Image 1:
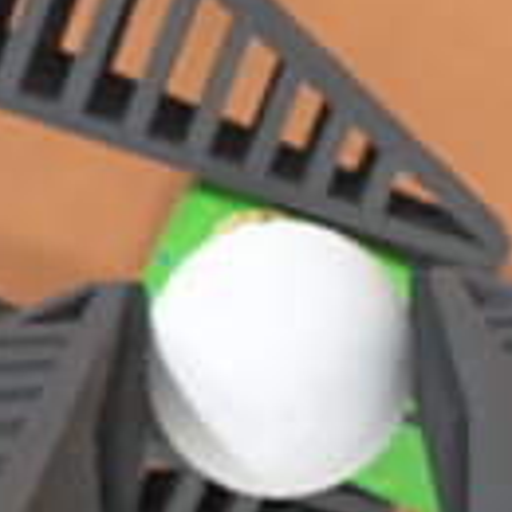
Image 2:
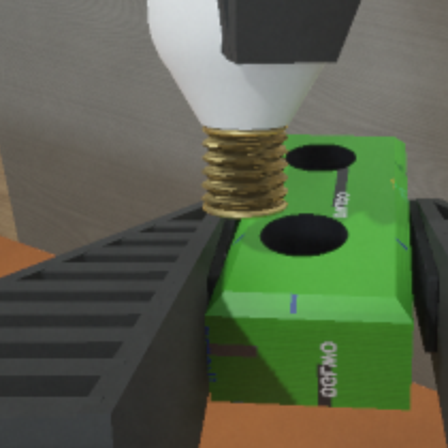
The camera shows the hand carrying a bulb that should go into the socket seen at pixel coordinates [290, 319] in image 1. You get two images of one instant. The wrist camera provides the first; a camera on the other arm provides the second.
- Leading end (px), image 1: [256, 257]
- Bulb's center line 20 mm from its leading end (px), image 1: [273, 327]
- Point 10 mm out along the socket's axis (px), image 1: [283, 346]
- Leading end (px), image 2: [245, 208]
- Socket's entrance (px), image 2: [304, 234]
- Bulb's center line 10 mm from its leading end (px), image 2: [245, 137]
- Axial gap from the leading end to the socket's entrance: 8 mm
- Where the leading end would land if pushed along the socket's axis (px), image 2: [247, 257]
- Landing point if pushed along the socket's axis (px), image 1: [262, 240]
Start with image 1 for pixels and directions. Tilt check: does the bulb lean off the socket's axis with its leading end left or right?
Left
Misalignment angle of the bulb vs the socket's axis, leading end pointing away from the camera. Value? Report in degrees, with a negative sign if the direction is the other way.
-2
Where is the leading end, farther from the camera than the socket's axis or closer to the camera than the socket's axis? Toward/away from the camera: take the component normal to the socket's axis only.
Closer
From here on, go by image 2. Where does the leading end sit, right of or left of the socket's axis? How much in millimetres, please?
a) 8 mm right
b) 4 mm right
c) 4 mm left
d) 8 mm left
d
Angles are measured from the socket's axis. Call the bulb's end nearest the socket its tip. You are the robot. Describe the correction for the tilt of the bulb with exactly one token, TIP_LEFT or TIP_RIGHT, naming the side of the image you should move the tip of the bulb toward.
TIP_RIGHT
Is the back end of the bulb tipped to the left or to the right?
right
